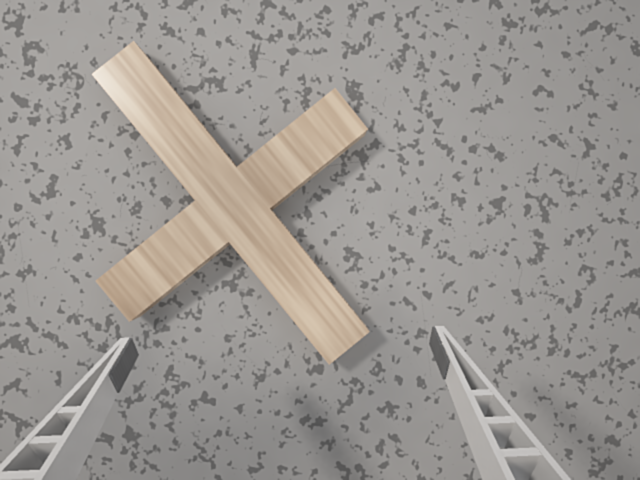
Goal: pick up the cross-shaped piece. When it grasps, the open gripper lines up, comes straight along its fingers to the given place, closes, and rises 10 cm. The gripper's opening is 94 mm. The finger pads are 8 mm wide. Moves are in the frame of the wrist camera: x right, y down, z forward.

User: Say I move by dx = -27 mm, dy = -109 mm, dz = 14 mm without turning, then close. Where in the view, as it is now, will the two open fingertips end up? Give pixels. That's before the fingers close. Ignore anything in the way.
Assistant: [81, 27] and [344, 22]

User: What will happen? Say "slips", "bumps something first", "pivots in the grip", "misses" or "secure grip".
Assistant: misses

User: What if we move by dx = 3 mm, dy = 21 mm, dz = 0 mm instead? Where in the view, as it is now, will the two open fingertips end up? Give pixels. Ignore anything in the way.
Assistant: [146, 412] and [440, 400]

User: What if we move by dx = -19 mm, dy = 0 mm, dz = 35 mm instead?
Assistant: [133, 320] and [358, 312]

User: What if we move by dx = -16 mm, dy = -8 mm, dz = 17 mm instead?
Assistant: [117, 311] and [373, 302]

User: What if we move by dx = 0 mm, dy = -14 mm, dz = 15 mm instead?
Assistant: [157, 294] and [417, 285]
